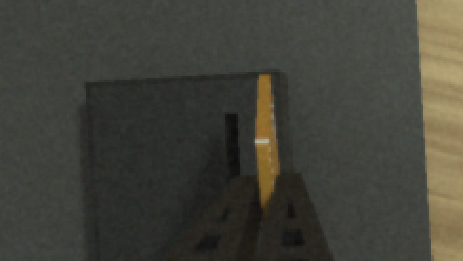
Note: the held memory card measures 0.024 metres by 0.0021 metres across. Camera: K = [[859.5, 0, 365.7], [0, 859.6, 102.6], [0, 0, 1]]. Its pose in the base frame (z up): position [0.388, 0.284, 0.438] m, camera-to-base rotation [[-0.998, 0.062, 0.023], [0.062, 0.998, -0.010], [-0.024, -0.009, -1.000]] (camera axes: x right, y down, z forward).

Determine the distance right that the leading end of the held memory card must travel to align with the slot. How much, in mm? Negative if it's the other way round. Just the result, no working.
-12
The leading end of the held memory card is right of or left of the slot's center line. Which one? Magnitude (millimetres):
12 mm right
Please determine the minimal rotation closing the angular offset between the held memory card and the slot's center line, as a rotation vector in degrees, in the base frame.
[22, 6, 0]
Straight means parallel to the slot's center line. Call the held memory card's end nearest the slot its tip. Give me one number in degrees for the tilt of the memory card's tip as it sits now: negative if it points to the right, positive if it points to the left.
+7°
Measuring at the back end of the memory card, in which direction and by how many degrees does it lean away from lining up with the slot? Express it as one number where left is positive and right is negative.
-7°
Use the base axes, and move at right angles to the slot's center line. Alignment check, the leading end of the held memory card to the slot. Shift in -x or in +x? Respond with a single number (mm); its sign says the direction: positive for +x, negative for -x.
12
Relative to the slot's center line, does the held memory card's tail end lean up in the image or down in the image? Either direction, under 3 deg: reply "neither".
Down
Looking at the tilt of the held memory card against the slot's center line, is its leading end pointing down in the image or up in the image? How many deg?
21 deg up
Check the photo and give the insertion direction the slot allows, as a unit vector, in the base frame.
[0.00, 0.00, -1.00]
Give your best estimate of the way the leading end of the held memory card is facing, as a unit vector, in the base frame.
[0.10, -0.37, -0.92]
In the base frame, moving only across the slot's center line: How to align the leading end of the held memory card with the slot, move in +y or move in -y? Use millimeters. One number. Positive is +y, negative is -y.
8
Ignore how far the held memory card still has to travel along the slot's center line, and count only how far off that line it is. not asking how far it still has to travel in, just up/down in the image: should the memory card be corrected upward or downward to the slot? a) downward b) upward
a
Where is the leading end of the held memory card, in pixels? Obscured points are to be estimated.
(270, 135)
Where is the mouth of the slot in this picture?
(233, 169)
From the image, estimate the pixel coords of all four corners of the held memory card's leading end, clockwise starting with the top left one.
(258, 74), (270, 73), (281, 191), (270, 192)
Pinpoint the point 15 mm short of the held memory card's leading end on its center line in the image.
(269, 169)
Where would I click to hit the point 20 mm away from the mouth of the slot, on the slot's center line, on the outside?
(215, 176)
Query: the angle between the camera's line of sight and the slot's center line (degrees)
11
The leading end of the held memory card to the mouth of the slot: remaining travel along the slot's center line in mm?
Hard to tell from nearly end-on: about 22 to 42 mm. A look from the side would settle it.
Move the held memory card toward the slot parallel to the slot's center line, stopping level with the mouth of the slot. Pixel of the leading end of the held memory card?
(286, 131)
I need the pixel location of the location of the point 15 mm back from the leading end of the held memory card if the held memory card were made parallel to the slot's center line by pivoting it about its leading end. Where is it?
(258, 137)
